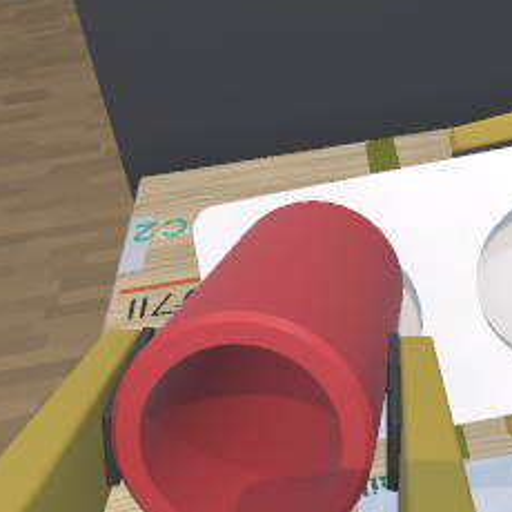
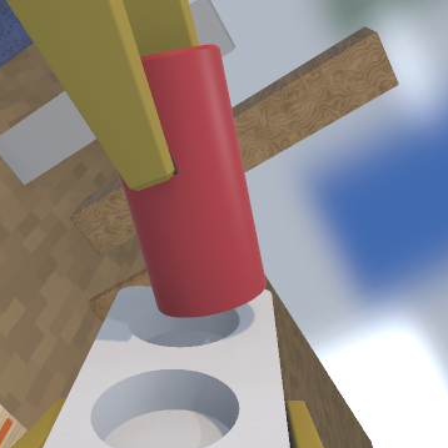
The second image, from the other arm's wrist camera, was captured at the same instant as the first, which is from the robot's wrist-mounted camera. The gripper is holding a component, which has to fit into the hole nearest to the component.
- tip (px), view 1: [315, 286]
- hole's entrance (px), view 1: [337, 323]
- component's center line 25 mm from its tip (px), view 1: [296, 326]
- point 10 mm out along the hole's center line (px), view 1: [331, 329]
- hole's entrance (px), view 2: [184, 319]
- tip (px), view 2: [211, 293]
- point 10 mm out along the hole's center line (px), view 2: [183, 292]
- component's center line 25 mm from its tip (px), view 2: [194, 220]
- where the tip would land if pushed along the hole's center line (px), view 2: [211, 317]
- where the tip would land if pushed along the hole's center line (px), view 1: [321, 283]
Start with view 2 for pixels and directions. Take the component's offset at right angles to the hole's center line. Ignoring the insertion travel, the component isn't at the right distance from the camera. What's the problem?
It's too far from the camera.
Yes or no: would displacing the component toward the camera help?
Yes
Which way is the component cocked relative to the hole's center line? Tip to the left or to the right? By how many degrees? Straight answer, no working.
12° right
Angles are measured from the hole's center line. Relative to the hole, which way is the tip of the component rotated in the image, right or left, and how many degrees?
Right, 12 degrees
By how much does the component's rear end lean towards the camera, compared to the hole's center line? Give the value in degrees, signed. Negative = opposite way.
-4
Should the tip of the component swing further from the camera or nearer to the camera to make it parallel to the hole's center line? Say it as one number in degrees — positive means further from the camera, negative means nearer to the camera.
4
